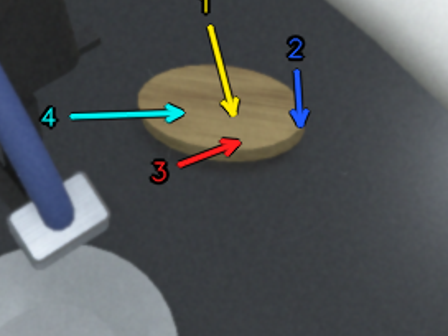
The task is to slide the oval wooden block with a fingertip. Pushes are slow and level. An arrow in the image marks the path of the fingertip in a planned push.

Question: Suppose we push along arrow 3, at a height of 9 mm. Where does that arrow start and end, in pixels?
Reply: From (180, 164) to (237, 142)

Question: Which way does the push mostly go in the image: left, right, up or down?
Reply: right

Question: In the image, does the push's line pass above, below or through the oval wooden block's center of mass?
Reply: Below it

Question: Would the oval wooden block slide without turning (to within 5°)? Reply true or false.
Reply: false
